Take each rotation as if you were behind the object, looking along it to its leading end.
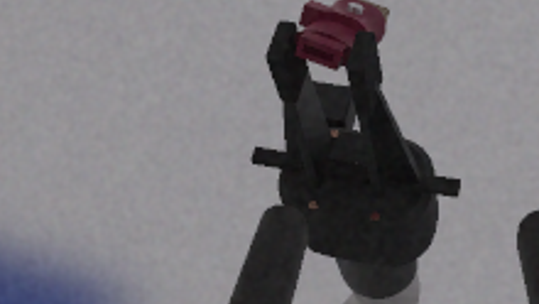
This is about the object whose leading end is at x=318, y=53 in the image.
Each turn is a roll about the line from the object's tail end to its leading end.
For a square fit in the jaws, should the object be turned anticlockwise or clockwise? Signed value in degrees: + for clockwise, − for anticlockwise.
13
